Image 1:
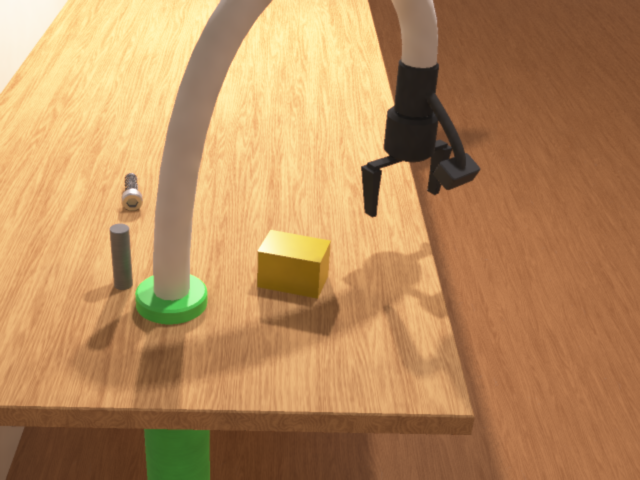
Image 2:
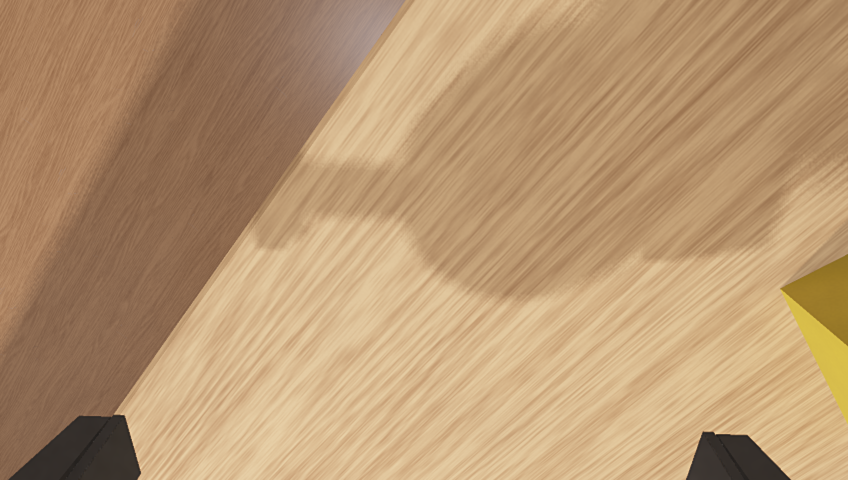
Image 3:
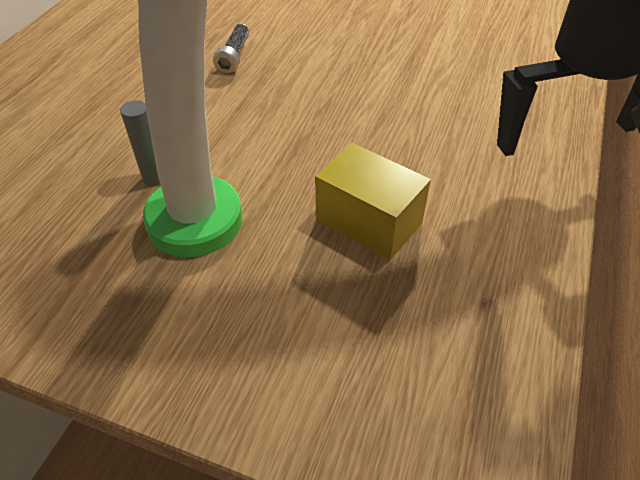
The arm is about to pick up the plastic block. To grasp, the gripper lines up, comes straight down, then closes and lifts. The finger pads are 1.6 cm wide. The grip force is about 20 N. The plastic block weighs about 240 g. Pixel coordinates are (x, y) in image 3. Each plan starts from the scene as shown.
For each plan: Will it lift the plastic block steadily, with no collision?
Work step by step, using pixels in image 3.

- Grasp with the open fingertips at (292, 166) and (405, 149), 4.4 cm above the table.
Way in: clear.
The fingers overlap it by 1.2 cm from their tips.
They meet a corner or a slope.
That's too steep for friction to hold.
Answer: No

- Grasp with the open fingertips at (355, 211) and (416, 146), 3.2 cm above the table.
Way in: a finger hits the plastic block at (362, 196).
Answer: No

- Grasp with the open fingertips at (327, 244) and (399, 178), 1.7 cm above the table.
Way in: clear.
The fingers overlap it by 3.9 cm from their tips.
Width at the pads: 5.7 cm
Once gripped, the pads press on it head-on.
Weight: about 240 g
Center of mass: (370, 200), 0.3 cm horizontally from the middle of where it's gripped
The pads can hold that.
Answer: Yes

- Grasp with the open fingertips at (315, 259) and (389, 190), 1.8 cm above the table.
Way in: clear.
The fingers overlap it by 3.8 cm from their tips.
Width at the pads: 5.6 cm
Once gripped, the pads press on it head-on.
Weight: about 240 g
Center of mass: (370, 200), 0.1 cm horizontally from the middle of where it's gripped
The pads can hold that.
Answer: Yes

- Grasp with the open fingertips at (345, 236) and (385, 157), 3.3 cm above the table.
Way in: clear.
The fingers overlap it by 2.3 cm from their tips.
Width at the pads: 6.1 cm
Once gripped, the pads press on it about 15° from head-on.
Weight: about 240 g
Center of mass: (370, 200), 0.4 cm horizontally from the middle of where it's gripped
The pads can hold that.
Answer: Yes

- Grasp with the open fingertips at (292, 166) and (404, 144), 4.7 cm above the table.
Way in: clear.
The fingers overlap it by 1.0 cm from their tips.
They meet a corner or a slope.
That's too steep for friction to hold.
Answer: No
